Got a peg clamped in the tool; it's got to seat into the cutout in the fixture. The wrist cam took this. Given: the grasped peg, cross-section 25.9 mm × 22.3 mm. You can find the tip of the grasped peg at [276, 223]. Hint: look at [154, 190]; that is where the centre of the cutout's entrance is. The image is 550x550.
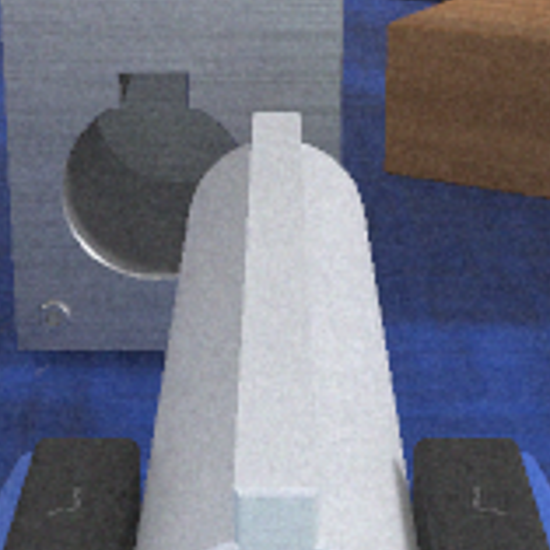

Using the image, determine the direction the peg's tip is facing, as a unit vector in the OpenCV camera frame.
[0.00, -0.30, 0.96]
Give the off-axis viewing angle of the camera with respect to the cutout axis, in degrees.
17
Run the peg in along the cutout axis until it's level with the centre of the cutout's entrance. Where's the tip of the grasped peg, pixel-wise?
[276, 180]
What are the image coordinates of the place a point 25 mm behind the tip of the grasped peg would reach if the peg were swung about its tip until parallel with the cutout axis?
[277, 290]
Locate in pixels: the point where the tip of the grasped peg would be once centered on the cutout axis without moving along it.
[145, 233]
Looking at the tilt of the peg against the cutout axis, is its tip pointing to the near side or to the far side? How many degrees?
0 degrees
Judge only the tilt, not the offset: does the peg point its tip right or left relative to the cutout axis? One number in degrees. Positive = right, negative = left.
0
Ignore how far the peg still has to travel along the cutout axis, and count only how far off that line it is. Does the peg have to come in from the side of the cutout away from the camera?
No
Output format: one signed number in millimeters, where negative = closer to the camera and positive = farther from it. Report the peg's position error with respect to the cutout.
-3.3
